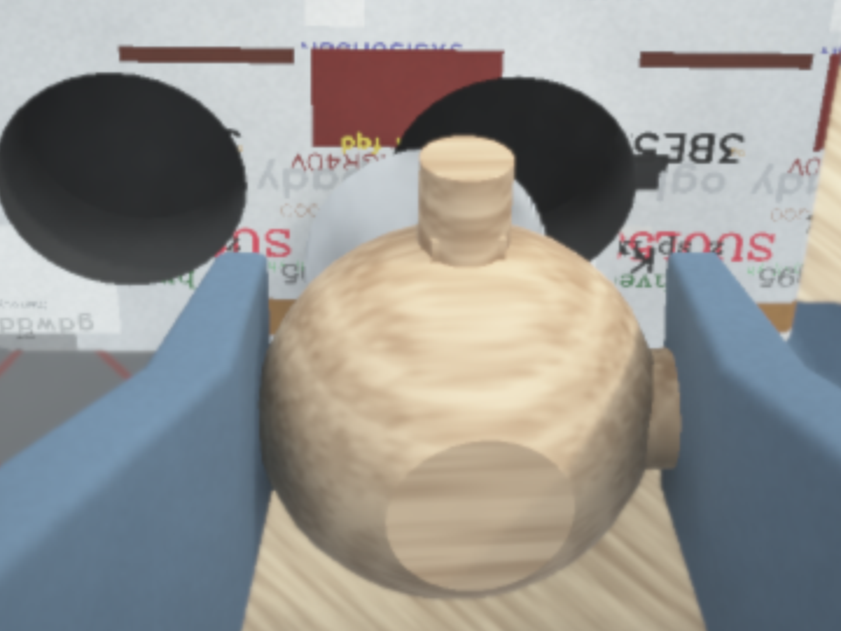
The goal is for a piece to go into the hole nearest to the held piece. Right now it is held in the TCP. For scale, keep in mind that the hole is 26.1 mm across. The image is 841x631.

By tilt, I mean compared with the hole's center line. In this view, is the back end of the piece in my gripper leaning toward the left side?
No
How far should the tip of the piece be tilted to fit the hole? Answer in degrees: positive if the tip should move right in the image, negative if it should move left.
+5°
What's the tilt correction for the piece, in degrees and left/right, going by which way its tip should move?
5° right
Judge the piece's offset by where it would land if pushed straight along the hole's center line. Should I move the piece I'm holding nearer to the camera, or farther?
I should move it nearer.
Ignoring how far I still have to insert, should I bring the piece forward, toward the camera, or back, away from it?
I should bring it forward.
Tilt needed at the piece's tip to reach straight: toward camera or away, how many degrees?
Toward, 4°
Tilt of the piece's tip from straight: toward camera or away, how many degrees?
Away, 4°
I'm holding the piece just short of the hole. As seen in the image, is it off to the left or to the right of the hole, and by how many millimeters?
To the left, 9.8 mm
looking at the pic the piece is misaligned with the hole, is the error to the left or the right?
to the left
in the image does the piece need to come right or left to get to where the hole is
right
